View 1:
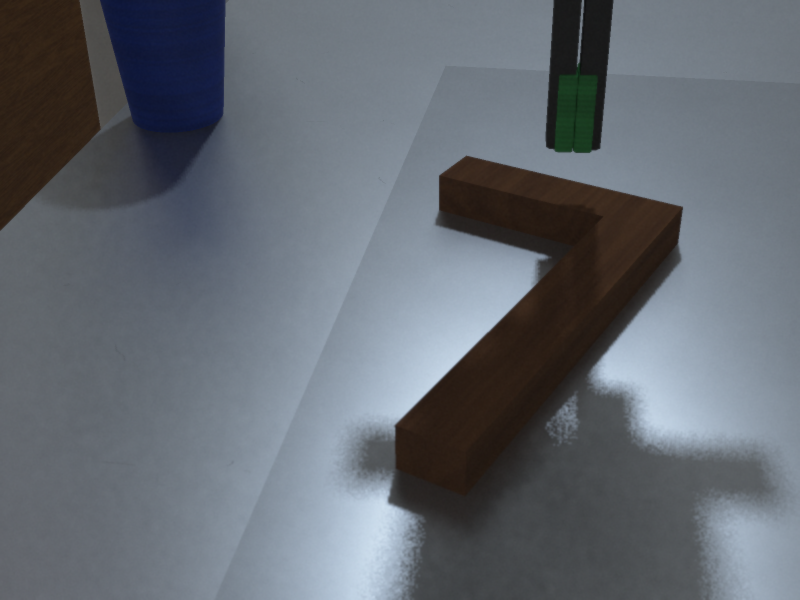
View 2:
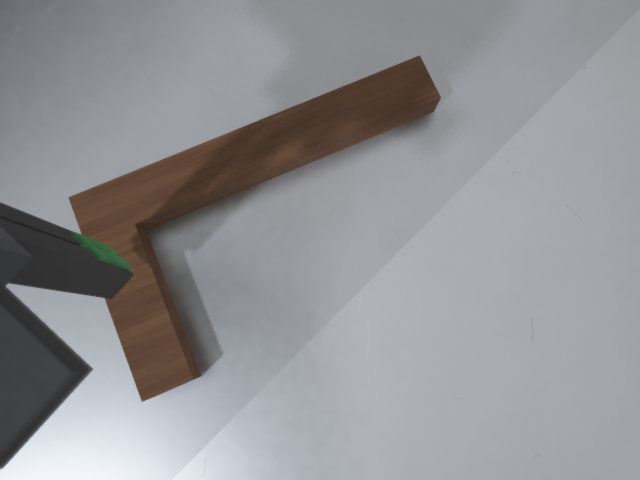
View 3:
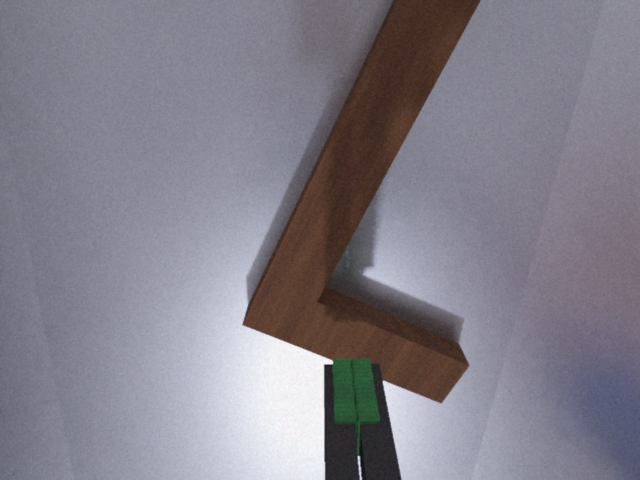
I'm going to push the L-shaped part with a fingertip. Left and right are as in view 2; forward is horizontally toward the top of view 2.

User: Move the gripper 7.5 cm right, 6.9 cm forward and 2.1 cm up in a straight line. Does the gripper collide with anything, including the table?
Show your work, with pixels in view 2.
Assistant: Path of the gripper's tip: [105, 270] to [302, 75]
Height above the table: 3.5 cm to 5.6 cm
Nothing is in the way.
Answer: No.
